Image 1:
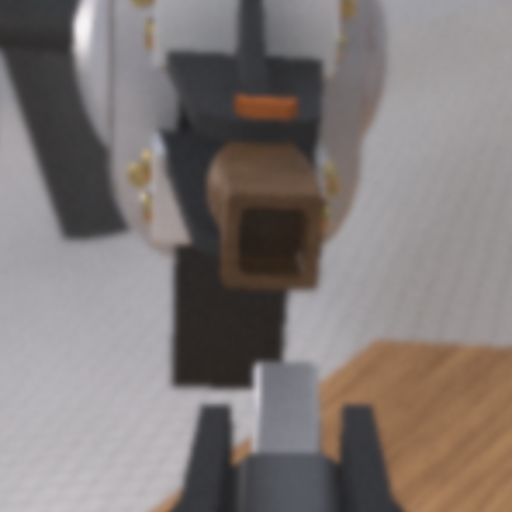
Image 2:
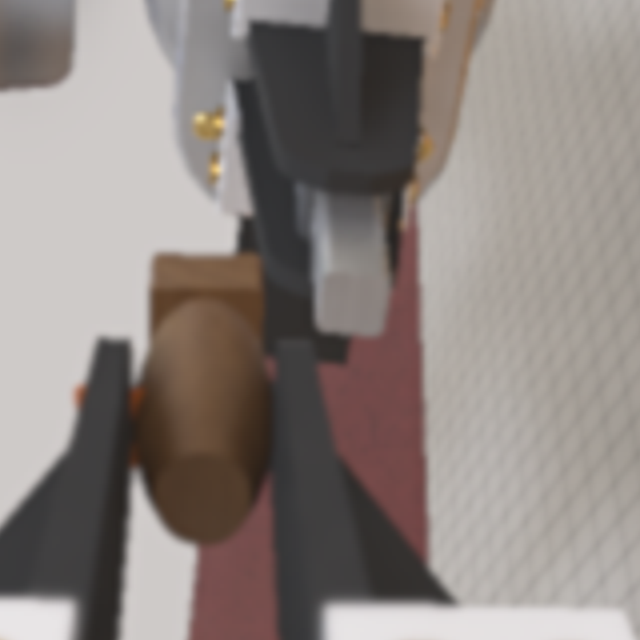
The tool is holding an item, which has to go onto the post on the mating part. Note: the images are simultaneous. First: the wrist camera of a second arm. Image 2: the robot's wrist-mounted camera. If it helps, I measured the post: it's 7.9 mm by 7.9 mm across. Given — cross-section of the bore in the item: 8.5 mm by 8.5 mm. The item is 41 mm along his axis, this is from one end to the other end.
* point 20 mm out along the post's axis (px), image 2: [361, 394]
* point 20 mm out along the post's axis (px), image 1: [286, 329]
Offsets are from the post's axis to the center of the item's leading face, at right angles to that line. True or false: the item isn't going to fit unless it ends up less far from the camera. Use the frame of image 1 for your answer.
False
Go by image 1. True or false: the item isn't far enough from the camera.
True
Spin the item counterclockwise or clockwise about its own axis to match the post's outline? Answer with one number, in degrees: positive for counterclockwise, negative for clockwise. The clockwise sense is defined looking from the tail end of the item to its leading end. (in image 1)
-4
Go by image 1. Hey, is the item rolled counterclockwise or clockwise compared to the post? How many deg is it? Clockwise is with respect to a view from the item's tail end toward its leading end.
4 degrees counterclockwise
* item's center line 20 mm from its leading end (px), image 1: [265, 200]
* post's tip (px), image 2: [353, 304]
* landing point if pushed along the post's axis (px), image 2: [208, 277]
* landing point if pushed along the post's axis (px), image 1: [272, 259]
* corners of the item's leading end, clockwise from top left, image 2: [151, 251], [261, 253], [257, 352], [151, 350]
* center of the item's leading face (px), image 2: [205, 302]
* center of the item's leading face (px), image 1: [273, 242]
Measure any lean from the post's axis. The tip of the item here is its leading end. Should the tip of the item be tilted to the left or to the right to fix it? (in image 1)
The tip should be tilted to the left.
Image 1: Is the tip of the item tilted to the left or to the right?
The tip is tilted to the right.
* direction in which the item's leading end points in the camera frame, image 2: [-0.01, -0.50, 0.86]
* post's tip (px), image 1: [286, 391]
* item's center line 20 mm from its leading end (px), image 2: [204, 386]
